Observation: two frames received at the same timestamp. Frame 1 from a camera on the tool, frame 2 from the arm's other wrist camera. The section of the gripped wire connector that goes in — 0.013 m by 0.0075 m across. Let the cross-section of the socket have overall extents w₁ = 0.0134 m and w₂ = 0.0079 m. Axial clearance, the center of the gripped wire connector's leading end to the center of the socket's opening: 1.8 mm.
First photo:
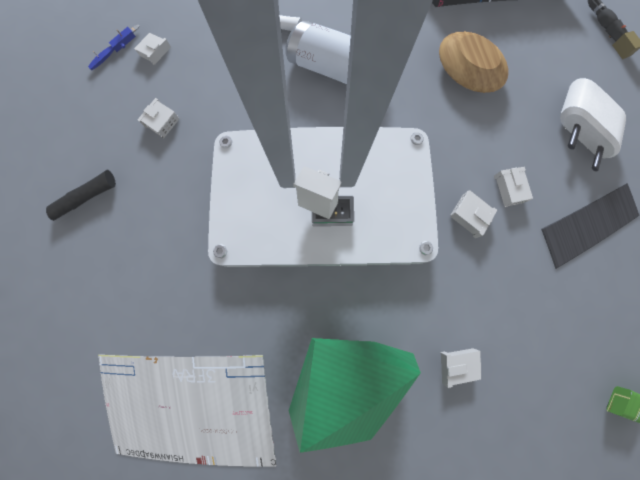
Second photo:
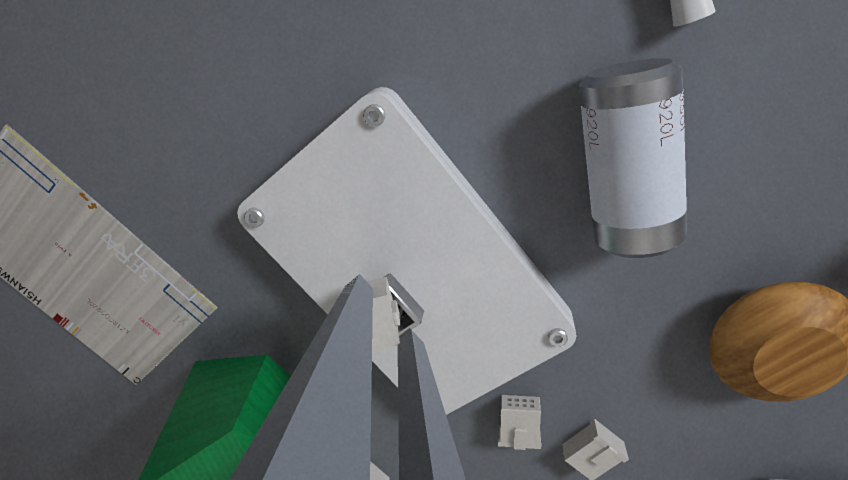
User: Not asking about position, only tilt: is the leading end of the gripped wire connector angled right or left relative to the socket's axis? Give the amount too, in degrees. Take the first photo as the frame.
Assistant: Left, 1 degree

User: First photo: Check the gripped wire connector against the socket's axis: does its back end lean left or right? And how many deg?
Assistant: Right, 1 degree

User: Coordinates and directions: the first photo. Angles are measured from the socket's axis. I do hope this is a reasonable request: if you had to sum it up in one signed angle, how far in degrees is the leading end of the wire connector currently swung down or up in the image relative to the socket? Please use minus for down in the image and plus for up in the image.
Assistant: -14°

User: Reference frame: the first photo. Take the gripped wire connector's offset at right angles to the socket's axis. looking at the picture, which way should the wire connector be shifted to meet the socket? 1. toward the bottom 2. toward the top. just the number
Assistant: 1

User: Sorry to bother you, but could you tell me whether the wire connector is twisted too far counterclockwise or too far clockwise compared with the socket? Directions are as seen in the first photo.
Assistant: Clockwise

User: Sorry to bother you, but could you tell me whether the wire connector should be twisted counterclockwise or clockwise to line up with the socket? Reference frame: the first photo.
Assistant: Counterclockwise

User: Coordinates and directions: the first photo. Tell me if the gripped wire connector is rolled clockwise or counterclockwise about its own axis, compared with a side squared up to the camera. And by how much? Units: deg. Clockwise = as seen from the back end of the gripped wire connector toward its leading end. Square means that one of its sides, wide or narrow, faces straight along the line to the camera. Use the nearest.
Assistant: Clockwise, 26 degrees

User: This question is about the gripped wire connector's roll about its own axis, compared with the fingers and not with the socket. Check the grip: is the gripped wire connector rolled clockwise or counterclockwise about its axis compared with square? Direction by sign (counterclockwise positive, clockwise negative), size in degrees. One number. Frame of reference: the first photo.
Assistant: -26
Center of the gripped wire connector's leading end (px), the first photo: [317, 204]
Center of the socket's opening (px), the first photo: [332, 208]
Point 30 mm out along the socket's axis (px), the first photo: [335, 185]
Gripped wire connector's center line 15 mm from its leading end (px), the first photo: [317, 184]
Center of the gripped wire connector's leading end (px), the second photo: [379, 299]
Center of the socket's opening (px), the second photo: [390, 312]
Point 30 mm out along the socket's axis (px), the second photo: [366, 378]
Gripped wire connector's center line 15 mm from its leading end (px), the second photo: [378, 322]
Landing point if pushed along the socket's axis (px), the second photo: [380, 296]
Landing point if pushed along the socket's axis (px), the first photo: [317, 206]

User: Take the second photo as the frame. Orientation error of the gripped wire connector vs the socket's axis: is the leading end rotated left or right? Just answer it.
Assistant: Left

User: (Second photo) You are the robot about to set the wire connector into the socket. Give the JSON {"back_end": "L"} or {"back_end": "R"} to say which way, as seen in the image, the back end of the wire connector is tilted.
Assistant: {"back_end": "R"}
